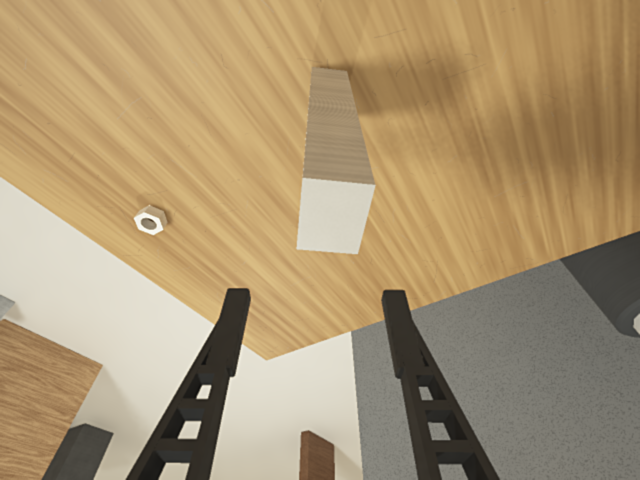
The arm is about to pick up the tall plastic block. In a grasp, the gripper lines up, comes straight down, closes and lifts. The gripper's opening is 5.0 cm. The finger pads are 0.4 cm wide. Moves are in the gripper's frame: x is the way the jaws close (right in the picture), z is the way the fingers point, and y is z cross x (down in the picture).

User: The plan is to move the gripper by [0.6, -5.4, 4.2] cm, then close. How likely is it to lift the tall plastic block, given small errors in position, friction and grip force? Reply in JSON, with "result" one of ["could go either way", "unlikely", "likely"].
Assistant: {"result": "unlikely"}
